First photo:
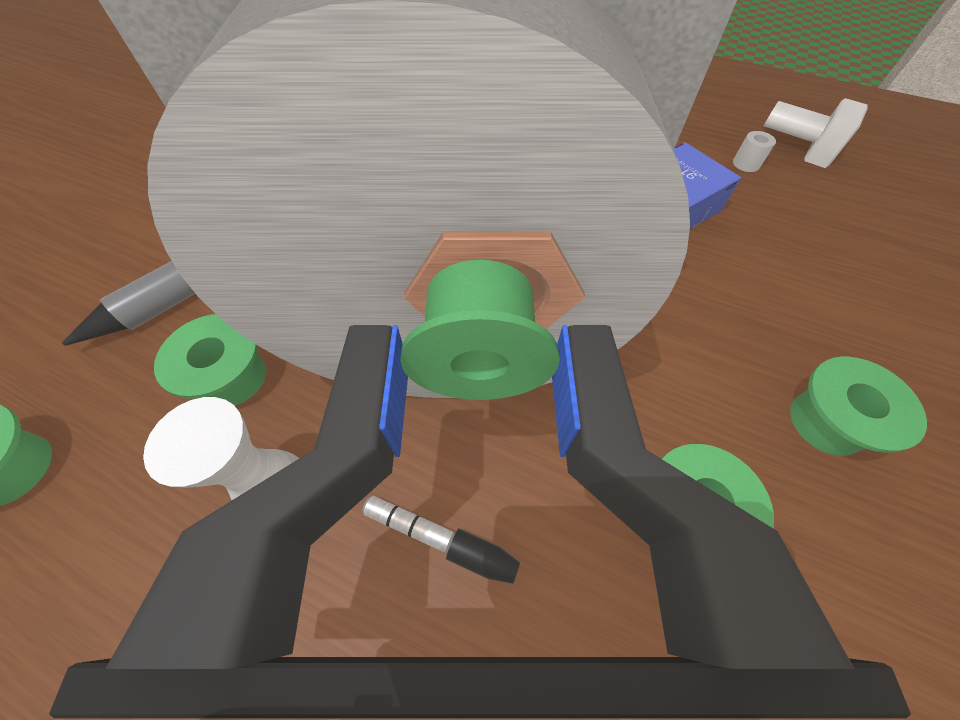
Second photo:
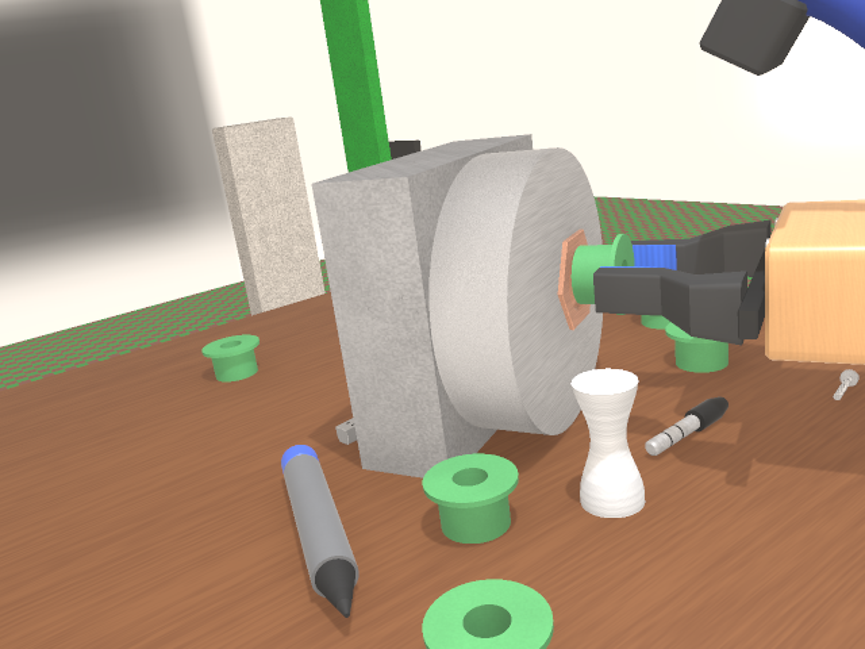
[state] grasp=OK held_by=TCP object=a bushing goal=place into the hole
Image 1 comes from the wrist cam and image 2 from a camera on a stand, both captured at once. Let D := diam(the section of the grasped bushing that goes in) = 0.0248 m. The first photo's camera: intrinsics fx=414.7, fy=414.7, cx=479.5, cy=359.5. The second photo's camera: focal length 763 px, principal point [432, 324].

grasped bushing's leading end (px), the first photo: [479, 297]
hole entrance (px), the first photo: [494, 298]
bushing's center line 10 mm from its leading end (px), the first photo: [479, 332]
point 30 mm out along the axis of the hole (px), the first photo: [496, 411]
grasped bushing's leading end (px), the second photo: [580, 274]
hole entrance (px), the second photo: [579, 279]
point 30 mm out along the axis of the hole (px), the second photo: [649, 279]
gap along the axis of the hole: 2.1 mm
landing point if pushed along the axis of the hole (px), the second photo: [576, 274]
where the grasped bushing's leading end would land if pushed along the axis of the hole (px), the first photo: [479, 290]
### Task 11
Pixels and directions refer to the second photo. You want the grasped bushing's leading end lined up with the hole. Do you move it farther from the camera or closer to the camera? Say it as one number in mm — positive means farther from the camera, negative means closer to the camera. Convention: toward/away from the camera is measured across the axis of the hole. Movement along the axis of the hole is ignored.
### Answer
4.2
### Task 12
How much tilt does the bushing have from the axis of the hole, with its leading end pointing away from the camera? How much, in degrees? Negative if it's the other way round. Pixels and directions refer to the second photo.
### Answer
0
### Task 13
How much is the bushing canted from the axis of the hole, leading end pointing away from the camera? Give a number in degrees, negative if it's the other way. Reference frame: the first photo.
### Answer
0
